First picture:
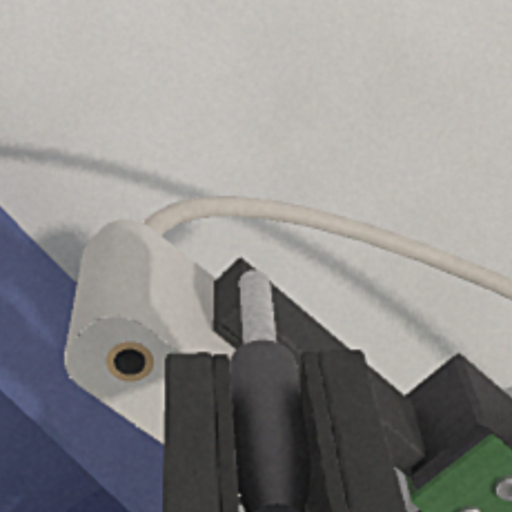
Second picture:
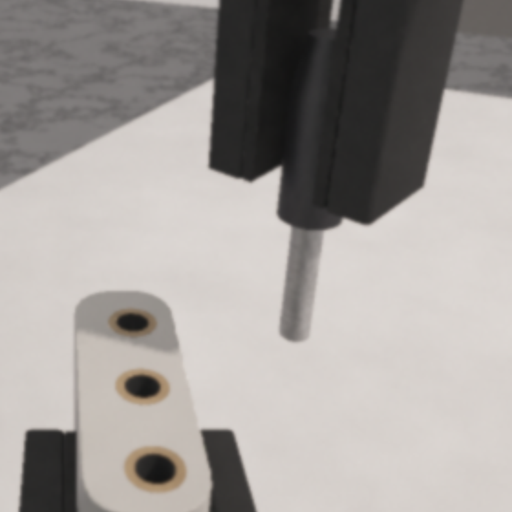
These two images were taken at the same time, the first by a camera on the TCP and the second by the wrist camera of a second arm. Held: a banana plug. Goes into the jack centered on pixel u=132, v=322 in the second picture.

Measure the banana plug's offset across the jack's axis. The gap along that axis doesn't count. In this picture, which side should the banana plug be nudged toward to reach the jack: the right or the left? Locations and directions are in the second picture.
It should be nudged toward the left.
